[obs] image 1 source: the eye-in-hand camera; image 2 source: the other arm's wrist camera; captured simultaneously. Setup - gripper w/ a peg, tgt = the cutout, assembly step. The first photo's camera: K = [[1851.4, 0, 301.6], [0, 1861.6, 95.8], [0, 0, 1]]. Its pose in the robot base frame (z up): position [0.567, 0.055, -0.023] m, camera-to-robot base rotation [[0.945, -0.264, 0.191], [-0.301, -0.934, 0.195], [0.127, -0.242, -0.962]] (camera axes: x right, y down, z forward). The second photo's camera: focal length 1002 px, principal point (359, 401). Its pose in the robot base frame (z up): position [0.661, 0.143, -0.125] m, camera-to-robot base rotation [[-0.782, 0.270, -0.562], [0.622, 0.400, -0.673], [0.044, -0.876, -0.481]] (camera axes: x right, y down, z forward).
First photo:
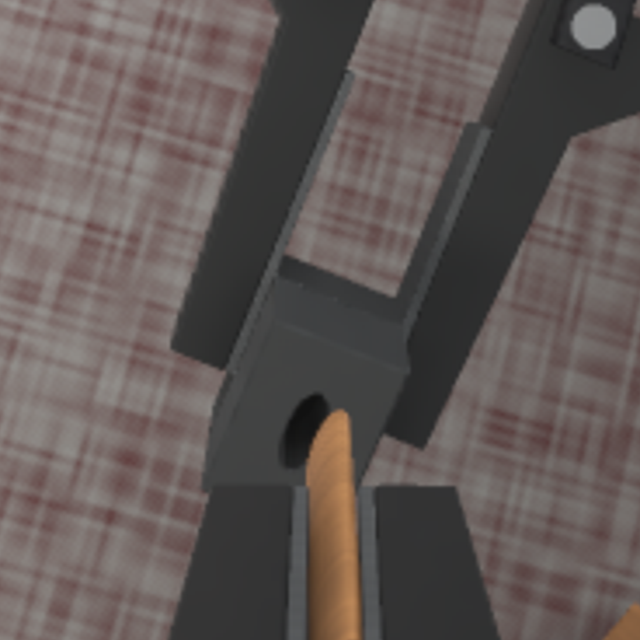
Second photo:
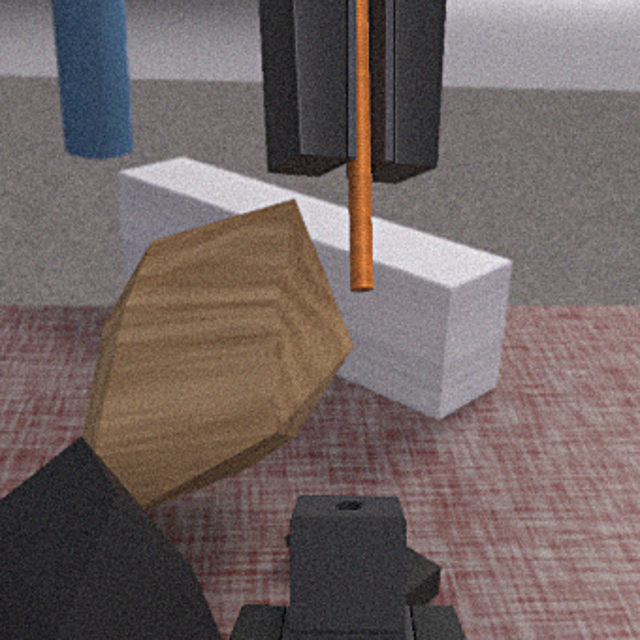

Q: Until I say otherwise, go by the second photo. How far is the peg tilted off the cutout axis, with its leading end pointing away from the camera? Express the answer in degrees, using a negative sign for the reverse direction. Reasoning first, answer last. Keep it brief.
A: If it were straight, the peg would be seen about 94° from end-on
It's seen about 95° from end-on
Its tail end leans 95 - 94 = 1° further from the camera, so its leading end points nearer to the camera
So: -1
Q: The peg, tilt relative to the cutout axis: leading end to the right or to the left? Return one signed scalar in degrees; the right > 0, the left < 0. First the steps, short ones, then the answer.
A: Leading end at (361, 289)
20 mm back along its center line: (358, 121)
If it were straight, that would be at (362, 120)
The difference has a component of 3.8 px to the left
At about 8.42 px/mm, that's 3.8 / 8.42 = 0.5 mm
Its tail end leans asin(0.5 / 20) = 1° that way, so its leading end points to the right
So: 1
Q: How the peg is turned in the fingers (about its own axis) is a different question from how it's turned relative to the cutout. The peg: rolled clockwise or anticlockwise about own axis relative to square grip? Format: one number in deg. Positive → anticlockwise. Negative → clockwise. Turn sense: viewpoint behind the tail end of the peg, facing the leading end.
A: -19
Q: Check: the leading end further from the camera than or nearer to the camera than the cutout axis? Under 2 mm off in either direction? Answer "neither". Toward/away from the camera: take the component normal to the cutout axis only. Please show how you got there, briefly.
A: The second photo: leading end at (361, 289), cutout at (348, 505)
The first photo: leading end at (328, 451), cutout at (304, 432)
Let g be the gap along the axis, d the offset away from the second photo's camera, and s the offset to the right in the second photo
s ≈ 1.6 mm
In the second photo it looks 25.6 mm out along the axis: 0.99 g + 0.15 d = 25.6
In the first photo it looks 1.4 mm out along the axis: 0.36 g + 0.87 d - 0.35 s = 1.4
Solving: g = 27.2 mm, d = -9.0 mm
So: Nearer
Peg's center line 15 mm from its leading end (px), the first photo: (331, 537)
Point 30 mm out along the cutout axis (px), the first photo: (302, 571)
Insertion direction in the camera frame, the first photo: [0.01, -0.19, 0.98]
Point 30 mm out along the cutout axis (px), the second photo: (349, 273)
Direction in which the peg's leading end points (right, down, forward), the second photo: [0.02, 1.00, 0.02]
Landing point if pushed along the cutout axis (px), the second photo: (360, 516)
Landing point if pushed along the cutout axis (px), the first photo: (326, 342)
